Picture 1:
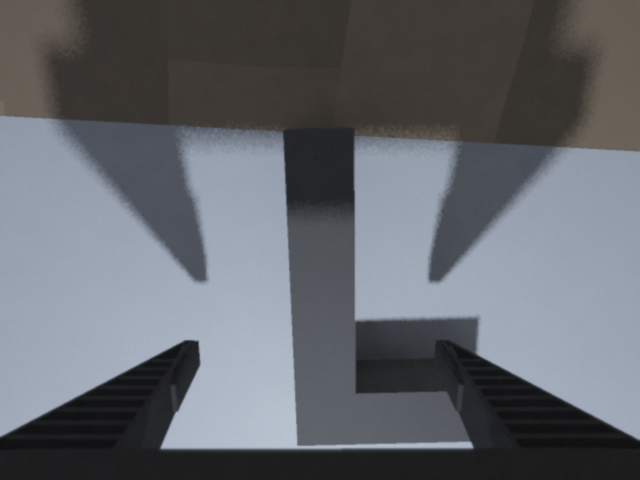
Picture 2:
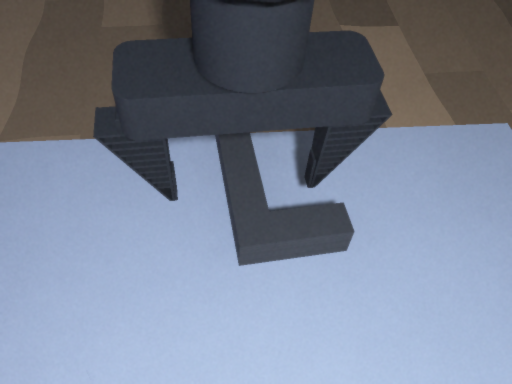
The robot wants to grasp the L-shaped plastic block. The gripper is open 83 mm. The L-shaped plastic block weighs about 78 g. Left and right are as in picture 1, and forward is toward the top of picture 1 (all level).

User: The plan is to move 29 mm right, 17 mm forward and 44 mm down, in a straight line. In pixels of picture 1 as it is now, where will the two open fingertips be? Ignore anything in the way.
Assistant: [288, 266] and [475, 266]

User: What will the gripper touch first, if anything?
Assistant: The table

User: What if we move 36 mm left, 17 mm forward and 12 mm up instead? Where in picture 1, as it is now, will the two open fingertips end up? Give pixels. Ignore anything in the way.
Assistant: [73, 322] and [335, 322]

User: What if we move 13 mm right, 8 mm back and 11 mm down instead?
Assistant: [242, 357] and [458, 357]
